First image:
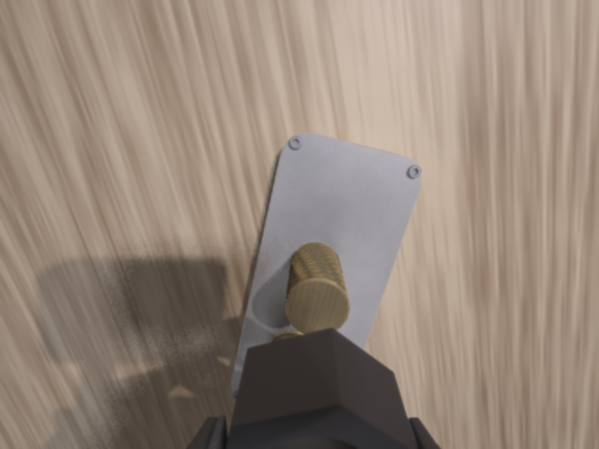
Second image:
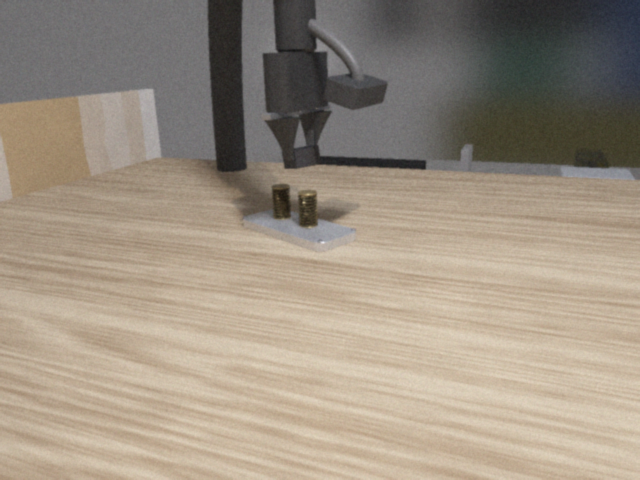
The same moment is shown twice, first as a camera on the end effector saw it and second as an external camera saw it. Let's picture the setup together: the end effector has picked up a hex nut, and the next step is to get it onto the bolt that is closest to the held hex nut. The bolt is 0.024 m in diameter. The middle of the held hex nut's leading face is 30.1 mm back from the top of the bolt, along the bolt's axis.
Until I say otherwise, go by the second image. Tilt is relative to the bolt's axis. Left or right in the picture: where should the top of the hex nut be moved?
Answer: Right

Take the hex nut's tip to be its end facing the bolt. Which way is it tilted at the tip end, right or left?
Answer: right

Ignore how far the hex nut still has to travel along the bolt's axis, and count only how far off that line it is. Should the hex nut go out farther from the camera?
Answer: No

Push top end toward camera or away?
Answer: toward

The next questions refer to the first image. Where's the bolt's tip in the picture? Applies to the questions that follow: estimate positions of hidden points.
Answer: (317, 309)

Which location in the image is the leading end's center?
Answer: (312, 388)

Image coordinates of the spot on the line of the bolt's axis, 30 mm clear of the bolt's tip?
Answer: (320, 368)

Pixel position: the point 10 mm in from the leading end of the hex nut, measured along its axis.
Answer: (313, 425)

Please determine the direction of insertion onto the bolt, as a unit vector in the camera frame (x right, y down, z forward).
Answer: [0.03, -0.27, 0.96]

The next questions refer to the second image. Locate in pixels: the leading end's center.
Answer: (303, 165)

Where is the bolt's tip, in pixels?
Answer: (307, 191)

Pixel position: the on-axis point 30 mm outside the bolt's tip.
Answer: (306, 166)

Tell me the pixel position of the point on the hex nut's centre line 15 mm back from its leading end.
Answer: (300, 152)

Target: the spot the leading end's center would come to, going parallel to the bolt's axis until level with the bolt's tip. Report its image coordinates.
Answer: (303, 190)

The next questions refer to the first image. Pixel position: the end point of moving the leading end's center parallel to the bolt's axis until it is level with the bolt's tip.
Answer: (311, 324)

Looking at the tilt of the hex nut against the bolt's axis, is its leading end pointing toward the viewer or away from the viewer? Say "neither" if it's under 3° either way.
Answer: Toward

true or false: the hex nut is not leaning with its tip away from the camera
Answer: true
